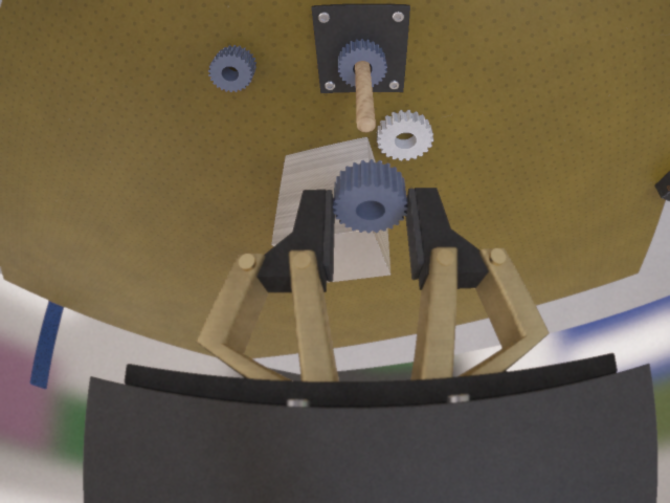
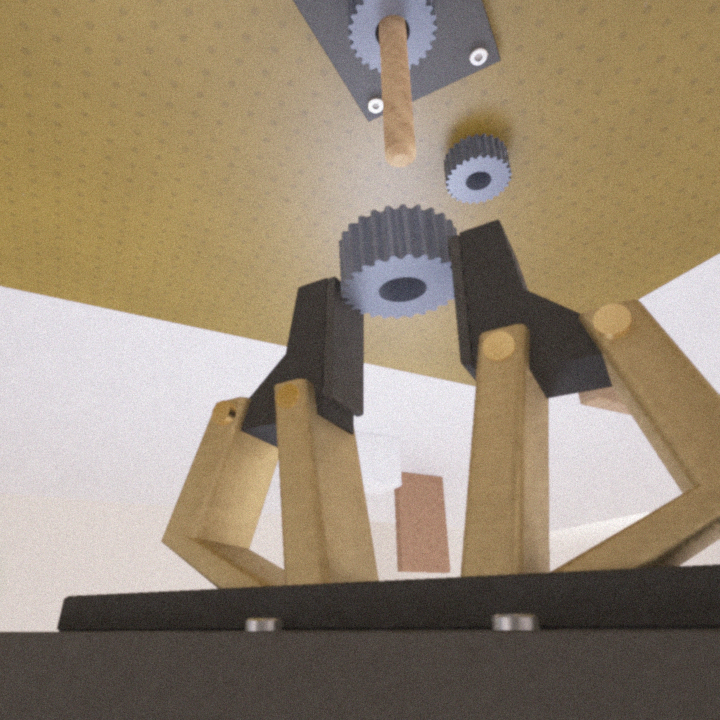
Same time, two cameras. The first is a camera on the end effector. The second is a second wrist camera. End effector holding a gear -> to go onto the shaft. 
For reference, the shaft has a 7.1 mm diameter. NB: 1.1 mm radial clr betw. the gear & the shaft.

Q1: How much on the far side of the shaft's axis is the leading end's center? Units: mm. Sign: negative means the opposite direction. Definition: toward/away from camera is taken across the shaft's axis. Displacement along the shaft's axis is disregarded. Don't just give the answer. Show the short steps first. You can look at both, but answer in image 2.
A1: Image 2: leading end at (397, 243), shaft at (400, 160)
Image 1: leading end at (369, 186), shaft at (366, 128)
Let g be the gap along the axis, d the offset away from image 2's camera, and s the offset to the right in image 2
s ≈ -1.7 mm
In image 2 it looks 15.2 mm out along the axis: 0.68 g + 0.73 d + 0.01 s = 15.2
In image 1 it looks 19.4 mm out along the axis: 0.63 g - 0.7 d - 0.33 s = 19.4
Solving: g = 26.1 mm, d = -3.4 mm
Answer: -3.4
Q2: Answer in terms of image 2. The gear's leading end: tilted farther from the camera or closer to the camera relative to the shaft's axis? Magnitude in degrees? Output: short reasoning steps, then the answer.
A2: Leading end at (397, 243)
10 mm back along its center line: (402, 286)
If it were straight, that would be at (399, 285)
The difference has a component of 2.0 px farther from the camera
At about 2.99 px/mm, that's 2.0 / 2.99 = 0.7 mm
Its back end leans asin(0.7 / 10) = 4° that way, so its leading end points closer to the camera
Answer: closer, 4 degrees
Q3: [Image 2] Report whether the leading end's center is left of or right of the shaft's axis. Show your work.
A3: Leading end at (397, 243), shaft at (400, 160)
Gap along the axis ≈ 25.9 mm
Pushed straight on, it lands at (392, 149)
Its miss has a component of 7.9 px left
Scale that way ≈ 4.52 px/mm
Offset = 7.9 / 4.52 = 1.7 mm
Answer: left
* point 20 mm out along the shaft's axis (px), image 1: (368, 165)
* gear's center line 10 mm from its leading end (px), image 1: (370, 208)
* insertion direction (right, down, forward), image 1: [0.01, -0.87, 0.49]
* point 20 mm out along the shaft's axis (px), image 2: (405, 230)
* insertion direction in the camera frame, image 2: [-0.01, -0.89, 0.45]
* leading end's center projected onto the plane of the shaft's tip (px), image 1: (367, 135)
